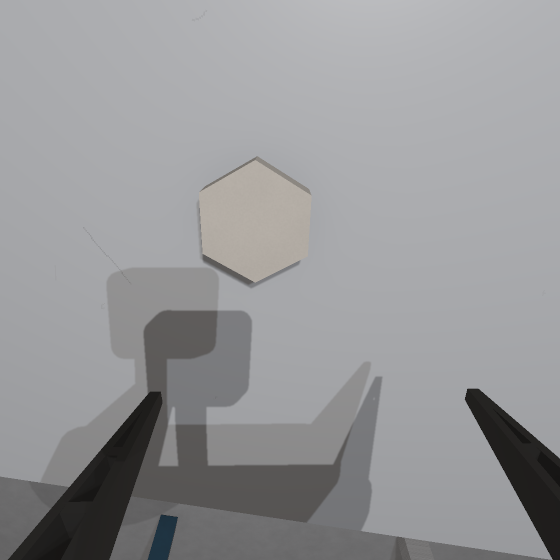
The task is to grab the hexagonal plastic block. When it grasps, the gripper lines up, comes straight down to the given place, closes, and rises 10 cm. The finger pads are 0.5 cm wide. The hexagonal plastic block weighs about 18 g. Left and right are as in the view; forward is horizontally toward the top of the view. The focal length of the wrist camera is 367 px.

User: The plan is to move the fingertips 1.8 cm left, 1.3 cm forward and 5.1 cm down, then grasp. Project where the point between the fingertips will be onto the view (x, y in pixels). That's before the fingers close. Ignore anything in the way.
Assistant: (261, 288)

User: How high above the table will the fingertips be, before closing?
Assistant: 0.9 cm

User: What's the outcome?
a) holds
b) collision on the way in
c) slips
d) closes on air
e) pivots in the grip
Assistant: d
